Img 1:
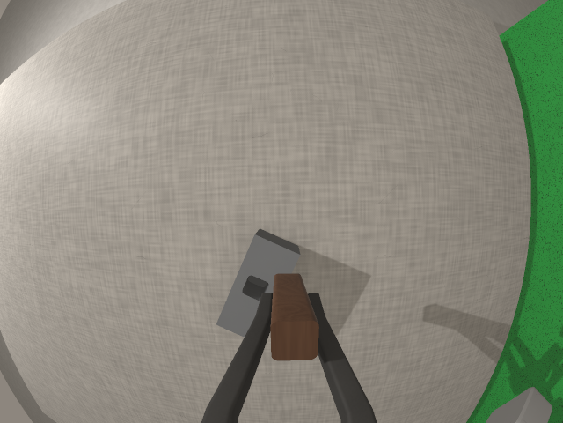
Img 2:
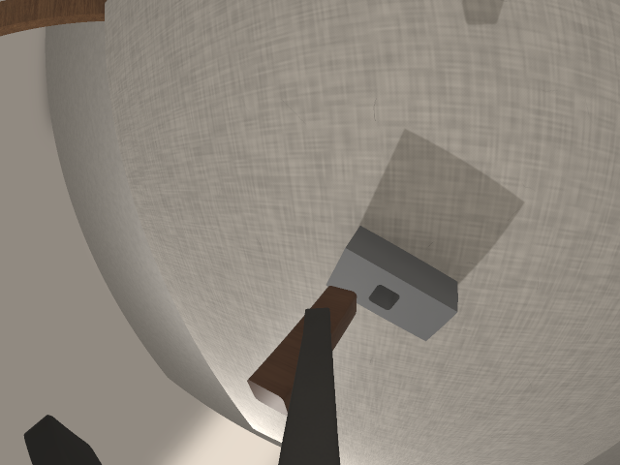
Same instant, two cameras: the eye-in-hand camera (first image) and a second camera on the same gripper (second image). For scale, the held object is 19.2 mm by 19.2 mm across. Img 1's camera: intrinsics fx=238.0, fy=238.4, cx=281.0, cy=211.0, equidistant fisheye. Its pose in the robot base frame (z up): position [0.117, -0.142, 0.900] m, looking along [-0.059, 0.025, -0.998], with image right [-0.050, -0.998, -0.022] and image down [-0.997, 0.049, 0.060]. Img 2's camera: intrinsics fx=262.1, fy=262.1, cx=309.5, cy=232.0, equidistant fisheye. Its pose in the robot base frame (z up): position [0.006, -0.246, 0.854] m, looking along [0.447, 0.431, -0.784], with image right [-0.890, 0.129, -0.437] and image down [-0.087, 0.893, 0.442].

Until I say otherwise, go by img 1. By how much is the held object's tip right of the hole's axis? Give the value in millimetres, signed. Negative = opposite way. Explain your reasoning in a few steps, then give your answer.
Tip at (287, 286), hole at (255, 288)
Gap along the axis ≈ 42.6 mm
Pushed straight in, it lands at (287, 268)
Its miss has a component of 28.0 px right
Scale that way ≈ 1.13 px/mm
Offset = 28.0 / 1.13 = 24.8 mm
Final answer: 24.8
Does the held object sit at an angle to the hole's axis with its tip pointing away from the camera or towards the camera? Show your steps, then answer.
If it were straight, the held object would be seen about 22° from end-on
It's seen about 18° from end-on
Its back end leans 22 - 18 = 4° towards the camera, so its tip points away from the camera
Final answer: away
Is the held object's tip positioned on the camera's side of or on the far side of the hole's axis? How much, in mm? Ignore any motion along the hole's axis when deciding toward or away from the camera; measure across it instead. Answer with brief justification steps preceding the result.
Img 1: tip at (287, 286), hole at (255, 288)
Img 2: tip at (341, 300), hole at (383, 297)
Let g be the gap along the axis, d the offset away from img 1's camera, and s the offset to the right in img 1
s ≈ 24.8 mm
In img 1 it looks -8.2 mm out along the axis: 0.39 g + 0.91 d - 0.13 s = -8.2
In img 2 it looks 10.0 mm out along the axis: 0.67 g + 0.01 d - 0.74 s = 10.0
Solving: g = 42.7 mm, d = -23.8 mm
Final answer: camera's side, 23.8 mm
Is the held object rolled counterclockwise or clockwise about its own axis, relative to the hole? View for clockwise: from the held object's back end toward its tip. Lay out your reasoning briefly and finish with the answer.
Across its tip, its midline runs from (274, 286) to (301, 286)
Matched to the hole, that would run from (275, 281) to (300, 291)
So it's rolled about 25° counterclockwise
Final answer: counterclockwise
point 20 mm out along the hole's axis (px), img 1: (252, 297)
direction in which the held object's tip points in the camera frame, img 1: [-0.01, 0.01, 1.00]
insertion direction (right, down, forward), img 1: [0.02, -0.06, 1.00]
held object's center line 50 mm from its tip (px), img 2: (298, 359)
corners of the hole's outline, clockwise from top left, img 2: (378, 283), (401, 296), (388, 311), (367, 299)
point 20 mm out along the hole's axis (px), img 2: (377, 315)
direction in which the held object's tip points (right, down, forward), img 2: [0.50, -0.40, 0.77]
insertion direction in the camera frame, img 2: [0.44, -0.44, 0.78]
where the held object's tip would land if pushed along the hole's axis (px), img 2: (361, 263)
